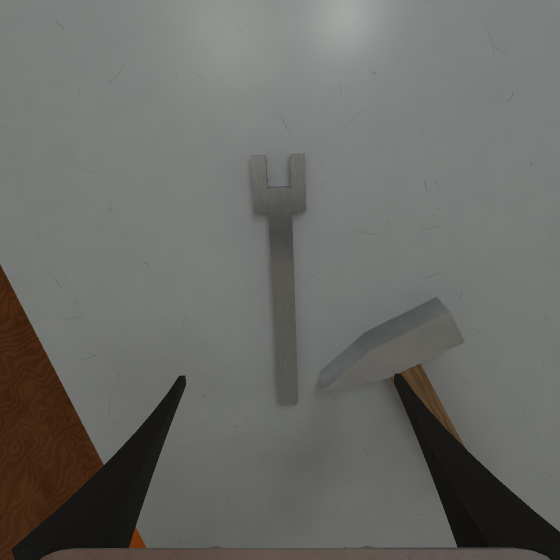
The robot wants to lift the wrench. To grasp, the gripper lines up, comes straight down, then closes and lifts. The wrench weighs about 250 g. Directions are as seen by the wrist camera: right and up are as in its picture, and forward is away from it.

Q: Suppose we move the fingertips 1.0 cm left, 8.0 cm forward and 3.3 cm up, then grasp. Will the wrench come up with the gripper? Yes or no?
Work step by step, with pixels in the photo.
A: Open fingertips: (199, 298) and (345, 297)
Their height above the table: 3.2 cm
Way in: clear.
Between the pads: nothing. They close 2.3 cm short of it.
Answer: No

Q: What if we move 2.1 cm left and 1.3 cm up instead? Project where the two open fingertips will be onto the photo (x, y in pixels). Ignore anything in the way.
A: (139, 352) and (346, 350)

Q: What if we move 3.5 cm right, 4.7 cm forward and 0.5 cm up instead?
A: (265, 350) and (432, 348)
